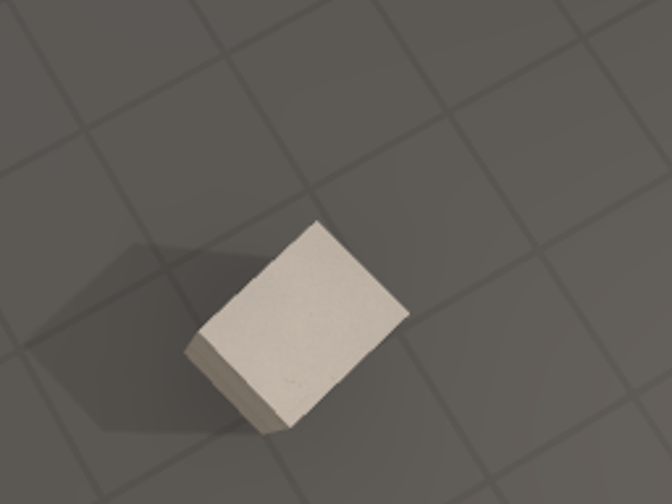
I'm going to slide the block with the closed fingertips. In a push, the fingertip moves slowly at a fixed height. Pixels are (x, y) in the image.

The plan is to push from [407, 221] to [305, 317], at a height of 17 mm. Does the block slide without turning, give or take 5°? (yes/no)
yes
